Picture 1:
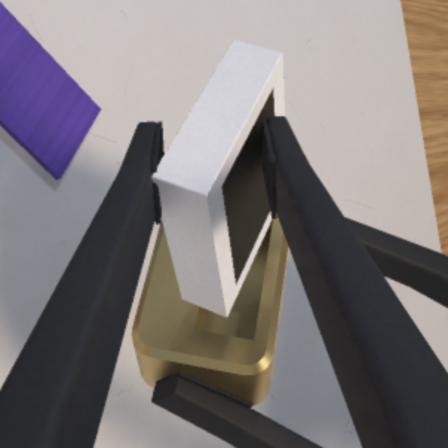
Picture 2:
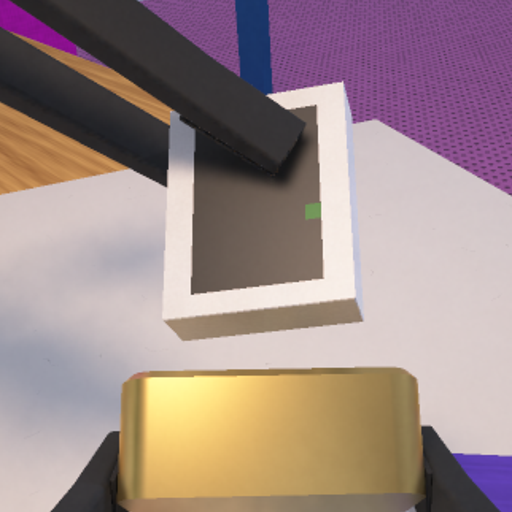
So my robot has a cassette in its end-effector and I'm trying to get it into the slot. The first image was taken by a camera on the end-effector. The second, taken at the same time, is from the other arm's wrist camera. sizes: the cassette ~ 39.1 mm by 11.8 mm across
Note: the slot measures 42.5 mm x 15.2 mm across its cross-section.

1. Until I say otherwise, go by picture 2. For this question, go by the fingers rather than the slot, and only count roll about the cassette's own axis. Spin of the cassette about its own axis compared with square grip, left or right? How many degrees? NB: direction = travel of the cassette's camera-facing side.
27.0° left
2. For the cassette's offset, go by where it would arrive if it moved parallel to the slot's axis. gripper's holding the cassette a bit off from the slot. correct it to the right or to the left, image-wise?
to the right
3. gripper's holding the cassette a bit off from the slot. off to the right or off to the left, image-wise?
to the left
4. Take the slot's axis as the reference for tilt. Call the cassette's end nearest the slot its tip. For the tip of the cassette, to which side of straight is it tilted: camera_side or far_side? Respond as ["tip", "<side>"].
["tip", "camera_side"]
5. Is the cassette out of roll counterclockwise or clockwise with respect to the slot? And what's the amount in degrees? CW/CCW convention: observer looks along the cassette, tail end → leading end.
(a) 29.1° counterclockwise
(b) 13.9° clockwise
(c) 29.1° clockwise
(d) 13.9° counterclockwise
b
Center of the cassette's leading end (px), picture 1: (237, 239)
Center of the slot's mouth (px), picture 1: (238, 257)
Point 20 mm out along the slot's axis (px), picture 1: (238, 217)
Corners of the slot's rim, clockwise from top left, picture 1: (224, 185), (277, 193), (254, 340), (194, 329)
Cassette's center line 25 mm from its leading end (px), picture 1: (230, 183)
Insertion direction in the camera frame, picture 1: [0.03, 0.69, 0.72]
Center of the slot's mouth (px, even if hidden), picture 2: (276, 384)
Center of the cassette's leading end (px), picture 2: (263, 321)
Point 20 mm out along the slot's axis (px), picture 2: (274, 290)
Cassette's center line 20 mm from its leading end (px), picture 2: (263, 234)
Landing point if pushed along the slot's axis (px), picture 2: (265, 384)
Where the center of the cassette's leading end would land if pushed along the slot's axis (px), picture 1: (237, 264)
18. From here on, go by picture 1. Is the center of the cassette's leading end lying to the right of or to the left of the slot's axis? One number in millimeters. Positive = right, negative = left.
-0.2
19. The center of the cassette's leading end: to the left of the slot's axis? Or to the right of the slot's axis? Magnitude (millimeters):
0.2 mm left
